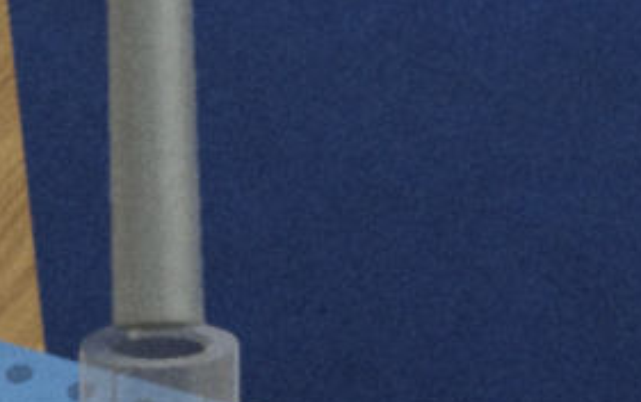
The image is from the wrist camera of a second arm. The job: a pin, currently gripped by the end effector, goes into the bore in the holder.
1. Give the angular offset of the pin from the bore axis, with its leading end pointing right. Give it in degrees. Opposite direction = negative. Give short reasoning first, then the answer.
Leading end at (158, 325)
30 mm back along its center line: (150, 38)
If it were straight, that would be at (155, 28)
The difference has a component of 4.5 px left
At about 9.62 px/mm, that's 4.5 / 9.62 = 0.5 mm
Its tail end leans asin(0.5 / 30) = 1° that way, so its leading end points right
=> 1
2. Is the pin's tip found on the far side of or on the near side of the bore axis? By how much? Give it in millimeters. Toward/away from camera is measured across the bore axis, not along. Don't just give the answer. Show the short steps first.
Leading end at (158, 325), bore at (158, 343)
Gap along the axis ≈ 1.8 mm
Pushed straight in, it lands at (158, 343)
Its miss has a component of 0.1 px to the near side
Scale that way ≈ 2.89 px/mm
Offset = 0.1 / 2.89 = 0.0 mm
=> 0.0 mm
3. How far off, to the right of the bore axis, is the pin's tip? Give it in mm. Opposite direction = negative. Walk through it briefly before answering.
Leading end at (158, 325), bore at (158, 343)
Gap along the axis ≈ 1.8 mm
Pushed straight in, it lands at (158, 343)
Its miss has a component of 0.0 px left
Scale that way ≈ 9.92 px/mm
Offset = 0.0 / 9.92 = 0.0 mm
=> 0.0
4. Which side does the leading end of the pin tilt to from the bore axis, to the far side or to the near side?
near side
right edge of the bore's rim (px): (205, 342)
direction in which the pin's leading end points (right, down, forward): [0.03, 0.94, -0.34]
